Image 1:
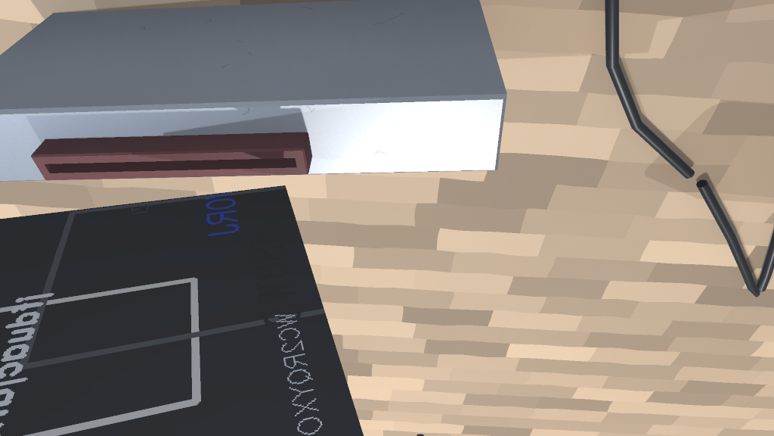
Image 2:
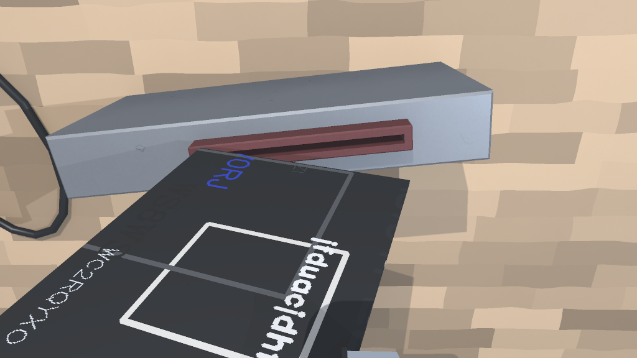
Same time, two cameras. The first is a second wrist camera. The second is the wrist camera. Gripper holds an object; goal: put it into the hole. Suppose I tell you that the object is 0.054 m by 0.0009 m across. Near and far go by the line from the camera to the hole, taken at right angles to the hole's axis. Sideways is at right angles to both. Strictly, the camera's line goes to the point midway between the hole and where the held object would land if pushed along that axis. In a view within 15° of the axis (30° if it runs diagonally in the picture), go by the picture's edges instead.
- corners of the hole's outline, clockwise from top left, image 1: (44, 164), (295, 158), (296, 167), (49, 173)
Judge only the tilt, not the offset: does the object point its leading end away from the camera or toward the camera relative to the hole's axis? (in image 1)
away
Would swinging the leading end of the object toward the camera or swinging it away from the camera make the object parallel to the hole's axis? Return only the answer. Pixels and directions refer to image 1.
toward
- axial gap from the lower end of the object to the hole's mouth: 11.8 mm
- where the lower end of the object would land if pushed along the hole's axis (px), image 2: (299, 148)
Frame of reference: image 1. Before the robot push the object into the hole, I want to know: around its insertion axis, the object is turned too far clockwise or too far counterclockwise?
Too far clockwise
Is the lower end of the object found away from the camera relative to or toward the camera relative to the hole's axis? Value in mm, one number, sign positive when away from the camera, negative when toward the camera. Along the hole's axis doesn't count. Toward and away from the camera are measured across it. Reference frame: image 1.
0.2
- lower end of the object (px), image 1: (150, 202)
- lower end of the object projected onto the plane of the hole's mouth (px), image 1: (170, 166)
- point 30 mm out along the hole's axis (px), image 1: (113, 269)
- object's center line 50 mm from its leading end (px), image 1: (129, 406)
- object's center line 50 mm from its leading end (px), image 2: (175, 326)
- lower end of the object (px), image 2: (297, 163)
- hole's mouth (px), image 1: (169, 165)
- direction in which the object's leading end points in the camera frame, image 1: [-0.30, -0.53, 0.80]
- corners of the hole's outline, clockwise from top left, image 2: (196, 154), (404, 134), (404, 143), (198, 163)
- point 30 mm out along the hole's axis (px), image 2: (292, 197)
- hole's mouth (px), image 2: (299, 149)
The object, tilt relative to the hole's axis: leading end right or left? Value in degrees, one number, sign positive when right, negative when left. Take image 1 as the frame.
-10.4
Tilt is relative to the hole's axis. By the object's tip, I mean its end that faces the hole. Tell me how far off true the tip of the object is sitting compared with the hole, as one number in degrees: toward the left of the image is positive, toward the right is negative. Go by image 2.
-16.7°
